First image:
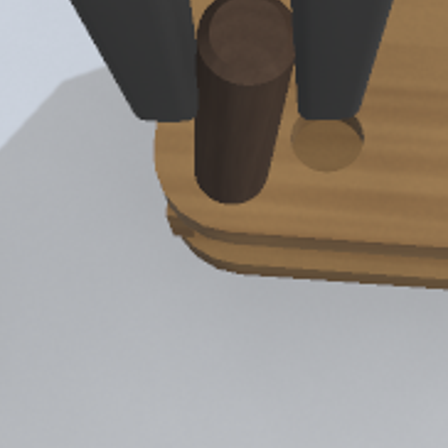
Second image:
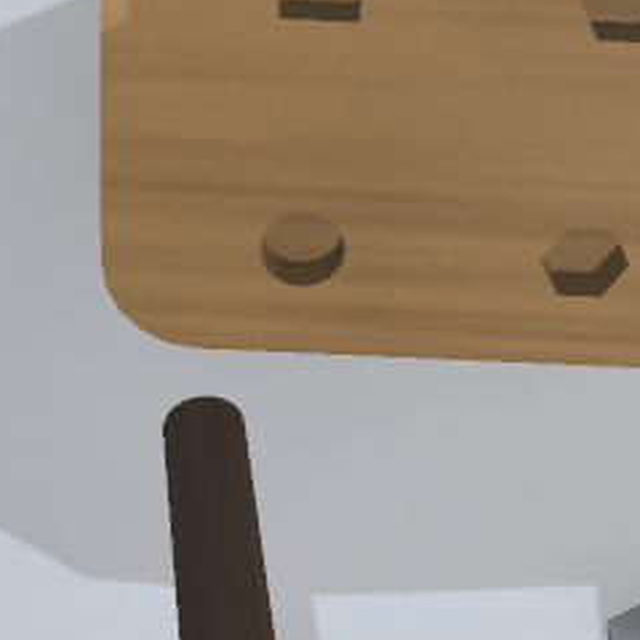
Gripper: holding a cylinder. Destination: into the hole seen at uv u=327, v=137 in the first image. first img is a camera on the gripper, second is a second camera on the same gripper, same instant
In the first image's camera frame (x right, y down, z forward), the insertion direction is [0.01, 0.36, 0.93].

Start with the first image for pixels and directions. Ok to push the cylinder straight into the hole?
No. Tilt the cylinder's back end 5° left and 7° away from the camera, pivoting on its tip. Move the cylinder 13 mm right and 10 mm away from the camera. Then push it straight in.
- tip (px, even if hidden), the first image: (231,170)
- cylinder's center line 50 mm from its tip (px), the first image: (246,48)
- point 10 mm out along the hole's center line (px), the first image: (326,111)
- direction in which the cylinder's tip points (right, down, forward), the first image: [-0.10, 0.26, 0.96]
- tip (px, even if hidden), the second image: (203,421)
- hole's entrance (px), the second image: (302,249)
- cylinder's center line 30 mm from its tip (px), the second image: (225,619)
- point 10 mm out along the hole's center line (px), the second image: (303,292)
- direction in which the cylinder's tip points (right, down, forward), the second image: [-0.11, -0.61, 0.79]
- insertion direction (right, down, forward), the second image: [0.00, -0.53, 0.85]
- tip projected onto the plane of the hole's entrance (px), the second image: (209,331)
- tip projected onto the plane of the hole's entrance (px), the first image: (241,215)
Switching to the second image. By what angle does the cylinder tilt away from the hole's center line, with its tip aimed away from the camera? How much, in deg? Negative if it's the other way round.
-6
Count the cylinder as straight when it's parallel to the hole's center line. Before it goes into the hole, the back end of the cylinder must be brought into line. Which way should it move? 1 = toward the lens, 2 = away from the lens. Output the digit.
1
